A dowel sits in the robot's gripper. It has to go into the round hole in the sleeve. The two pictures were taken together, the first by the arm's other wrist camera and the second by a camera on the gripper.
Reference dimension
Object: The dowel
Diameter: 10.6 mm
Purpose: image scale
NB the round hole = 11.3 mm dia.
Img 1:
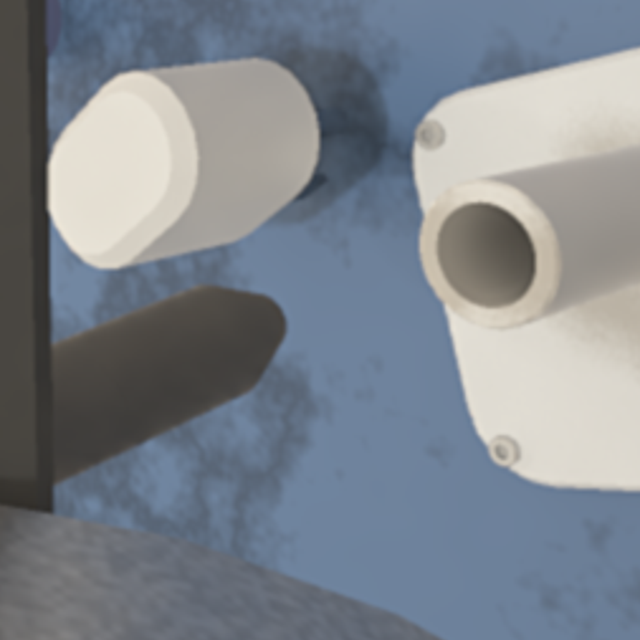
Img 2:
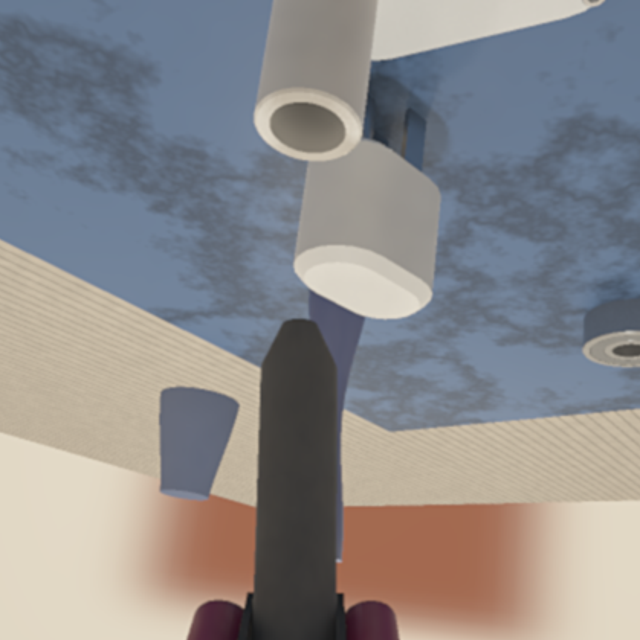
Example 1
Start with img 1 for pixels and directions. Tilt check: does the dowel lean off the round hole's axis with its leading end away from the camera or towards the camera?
Towards

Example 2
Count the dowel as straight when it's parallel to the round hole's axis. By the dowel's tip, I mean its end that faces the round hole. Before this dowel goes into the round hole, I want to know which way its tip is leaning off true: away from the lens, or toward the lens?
Toward the lens

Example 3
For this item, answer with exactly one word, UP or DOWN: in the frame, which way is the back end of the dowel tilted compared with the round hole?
DOWN

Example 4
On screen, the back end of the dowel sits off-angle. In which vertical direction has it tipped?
Down

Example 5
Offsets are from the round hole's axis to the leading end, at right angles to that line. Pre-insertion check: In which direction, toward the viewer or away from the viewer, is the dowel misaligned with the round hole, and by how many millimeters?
Away from the viewer, 4 mm

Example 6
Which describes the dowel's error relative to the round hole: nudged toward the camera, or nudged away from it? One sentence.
It's nudged away from the camera.
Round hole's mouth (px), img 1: (484,255)
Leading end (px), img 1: (265,319)
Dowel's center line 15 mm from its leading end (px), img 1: (149,370)
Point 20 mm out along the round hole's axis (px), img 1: (362,289)
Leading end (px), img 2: (299,325)
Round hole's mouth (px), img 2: (307,128)
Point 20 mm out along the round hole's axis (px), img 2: (289,252)
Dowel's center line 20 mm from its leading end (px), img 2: (297,464)
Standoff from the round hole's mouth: 29 mm
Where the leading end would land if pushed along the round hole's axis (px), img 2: (324,145)
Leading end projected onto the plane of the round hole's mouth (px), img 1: (452,266)
